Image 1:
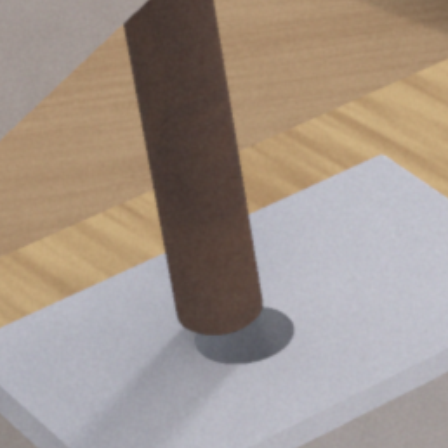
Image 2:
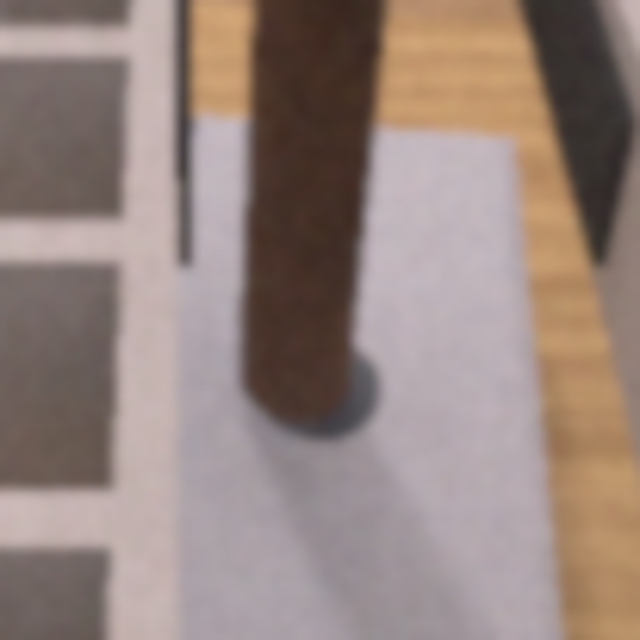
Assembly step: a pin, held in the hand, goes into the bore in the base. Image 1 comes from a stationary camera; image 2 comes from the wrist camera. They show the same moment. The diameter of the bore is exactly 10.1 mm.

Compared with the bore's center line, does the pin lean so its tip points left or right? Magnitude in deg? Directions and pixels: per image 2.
1° left

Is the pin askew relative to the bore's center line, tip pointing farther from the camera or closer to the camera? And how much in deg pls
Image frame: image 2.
1° farther

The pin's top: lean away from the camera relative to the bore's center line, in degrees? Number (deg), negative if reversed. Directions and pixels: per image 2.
-1

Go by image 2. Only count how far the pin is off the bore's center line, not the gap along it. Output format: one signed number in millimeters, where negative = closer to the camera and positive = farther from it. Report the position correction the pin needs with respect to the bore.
1

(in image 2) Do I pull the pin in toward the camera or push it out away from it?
Push it out away from the camera, 1 mm.
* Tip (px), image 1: (220, 312)
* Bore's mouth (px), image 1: (244, 334)
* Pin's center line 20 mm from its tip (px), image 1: (191, 147)
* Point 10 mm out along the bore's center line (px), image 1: (231, 253)
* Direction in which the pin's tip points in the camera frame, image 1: [0.07, 0.82, 0.56]
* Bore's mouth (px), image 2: (318, 385)
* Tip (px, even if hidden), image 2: (294, 377)
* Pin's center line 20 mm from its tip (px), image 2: (306, 198)
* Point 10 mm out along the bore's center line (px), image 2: (323, 300)
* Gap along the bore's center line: 2 mm
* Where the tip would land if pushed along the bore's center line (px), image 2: (293, 397)
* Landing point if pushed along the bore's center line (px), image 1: (223, 331)

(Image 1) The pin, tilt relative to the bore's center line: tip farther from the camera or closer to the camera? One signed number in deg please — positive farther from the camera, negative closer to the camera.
+1
